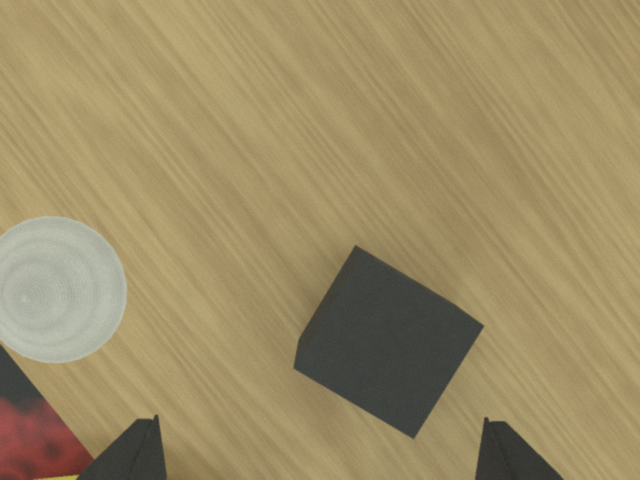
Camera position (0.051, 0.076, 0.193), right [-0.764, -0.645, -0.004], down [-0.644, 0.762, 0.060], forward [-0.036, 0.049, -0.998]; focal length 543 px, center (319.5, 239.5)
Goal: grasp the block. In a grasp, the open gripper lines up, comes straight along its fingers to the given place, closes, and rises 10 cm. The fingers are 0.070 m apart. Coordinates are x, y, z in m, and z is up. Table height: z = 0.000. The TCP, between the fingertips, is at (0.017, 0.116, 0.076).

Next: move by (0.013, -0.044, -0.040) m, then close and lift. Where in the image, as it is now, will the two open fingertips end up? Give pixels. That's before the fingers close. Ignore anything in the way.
(264, 243) and (506, 245)

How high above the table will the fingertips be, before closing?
0.037 m

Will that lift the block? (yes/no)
no

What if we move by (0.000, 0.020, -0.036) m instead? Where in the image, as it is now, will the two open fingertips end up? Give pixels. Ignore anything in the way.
(156, 441) and (397, 443)
